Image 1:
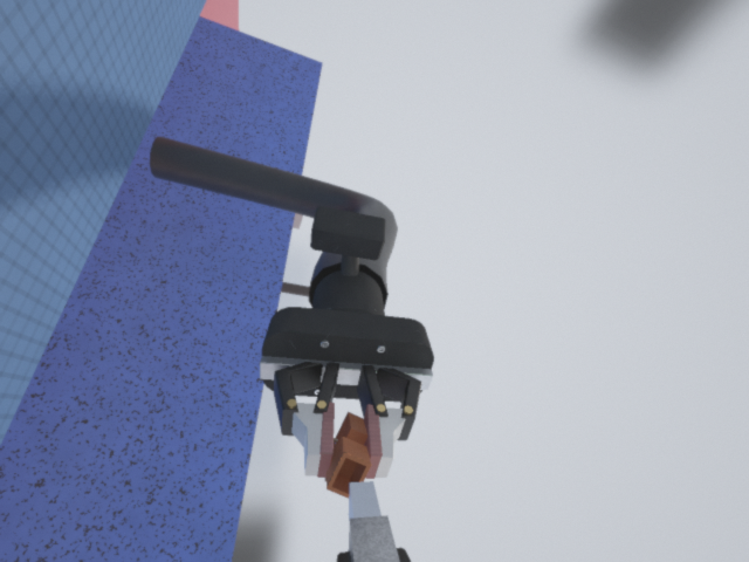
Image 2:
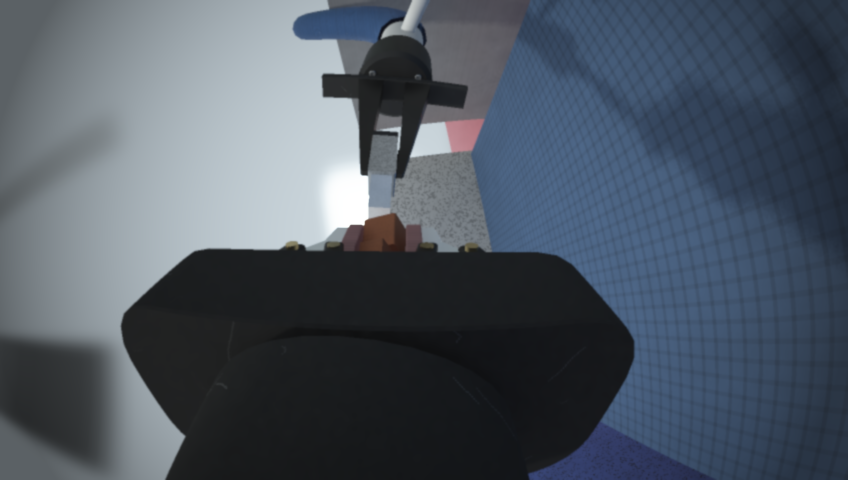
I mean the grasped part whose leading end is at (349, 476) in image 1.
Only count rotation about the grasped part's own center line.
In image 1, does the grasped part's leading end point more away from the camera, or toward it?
toward
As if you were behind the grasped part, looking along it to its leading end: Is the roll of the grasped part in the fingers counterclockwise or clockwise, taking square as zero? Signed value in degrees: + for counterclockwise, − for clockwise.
21
